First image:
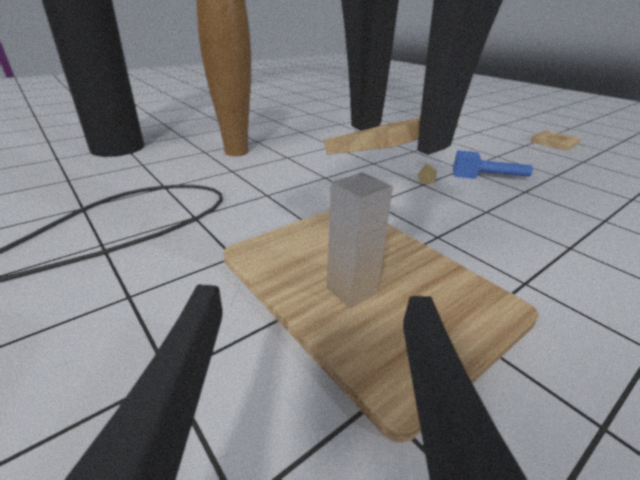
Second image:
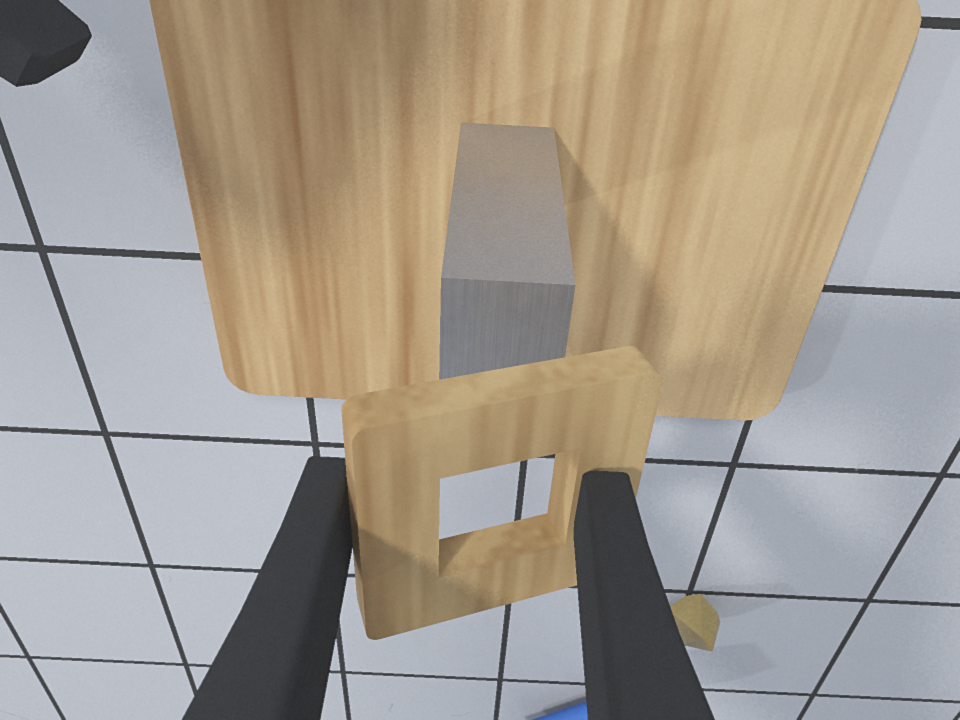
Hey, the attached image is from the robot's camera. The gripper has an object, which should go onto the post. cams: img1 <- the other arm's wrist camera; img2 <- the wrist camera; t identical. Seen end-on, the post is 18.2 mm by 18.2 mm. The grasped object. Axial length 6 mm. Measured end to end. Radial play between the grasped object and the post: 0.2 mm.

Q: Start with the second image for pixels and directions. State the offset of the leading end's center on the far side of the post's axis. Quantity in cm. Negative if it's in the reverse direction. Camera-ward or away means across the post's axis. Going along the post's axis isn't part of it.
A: 1.32
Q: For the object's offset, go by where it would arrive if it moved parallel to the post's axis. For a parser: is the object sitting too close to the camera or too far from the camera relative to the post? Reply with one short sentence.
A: It is too far from the camera.
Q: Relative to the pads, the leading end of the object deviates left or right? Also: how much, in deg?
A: Left, 21°
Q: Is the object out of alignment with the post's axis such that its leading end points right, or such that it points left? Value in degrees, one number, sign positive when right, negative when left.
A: -21
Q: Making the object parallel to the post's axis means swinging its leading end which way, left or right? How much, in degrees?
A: Right, 21°
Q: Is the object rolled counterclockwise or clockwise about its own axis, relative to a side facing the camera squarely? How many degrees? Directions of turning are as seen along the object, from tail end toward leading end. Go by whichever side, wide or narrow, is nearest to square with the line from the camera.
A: Clockwise, 21°
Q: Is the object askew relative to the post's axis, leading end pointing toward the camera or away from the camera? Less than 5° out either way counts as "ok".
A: ok
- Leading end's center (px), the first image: [390, 141]
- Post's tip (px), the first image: [361, 184]
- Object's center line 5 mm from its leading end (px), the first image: [388, 129]
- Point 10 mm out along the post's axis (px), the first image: [363, 160]
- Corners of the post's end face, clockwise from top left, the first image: [330, 181], [362, 172], [393, 186], [360, 197]
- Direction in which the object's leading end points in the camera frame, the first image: [0.21, 0.93, 0.29]
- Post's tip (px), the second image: [503, 336]
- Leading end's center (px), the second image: [491, 481]
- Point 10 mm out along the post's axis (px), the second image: [503, 380]
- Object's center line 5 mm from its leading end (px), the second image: [504, 507]
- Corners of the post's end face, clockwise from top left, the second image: [440, 277], [575, 285], [560, 388], [439, 382]
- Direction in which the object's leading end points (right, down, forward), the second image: [-0.33, -0.57, 0.75]
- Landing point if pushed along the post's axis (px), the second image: [492, 406]
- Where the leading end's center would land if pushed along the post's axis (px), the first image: [385, 177]
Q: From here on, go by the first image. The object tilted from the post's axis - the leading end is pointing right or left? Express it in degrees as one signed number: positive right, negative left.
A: 16
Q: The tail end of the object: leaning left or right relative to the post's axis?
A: Left
